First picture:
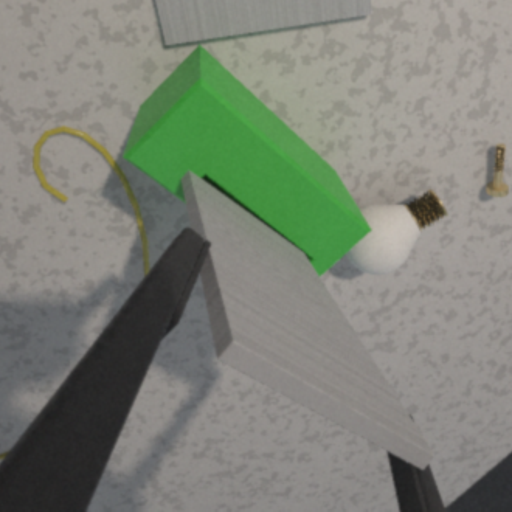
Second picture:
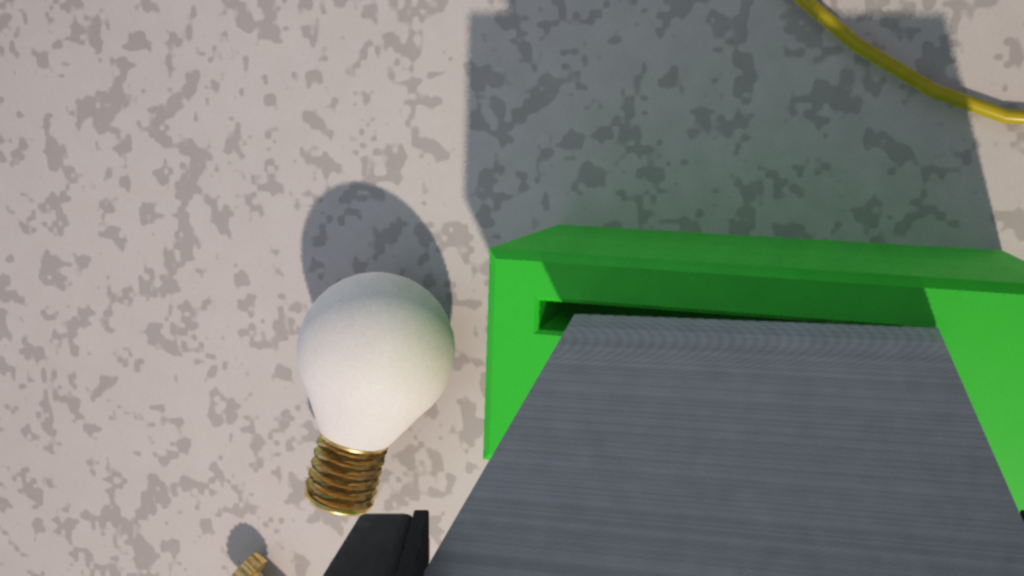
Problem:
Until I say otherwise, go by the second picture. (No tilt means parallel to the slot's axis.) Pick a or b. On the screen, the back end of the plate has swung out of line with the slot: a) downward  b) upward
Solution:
a
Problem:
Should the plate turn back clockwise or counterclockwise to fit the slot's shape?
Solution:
clockwise
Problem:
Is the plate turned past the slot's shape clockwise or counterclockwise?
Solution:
counterclockwise
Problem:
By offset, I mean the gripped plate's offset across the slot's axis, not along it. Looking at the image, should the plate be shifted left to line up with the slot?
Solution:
Yes
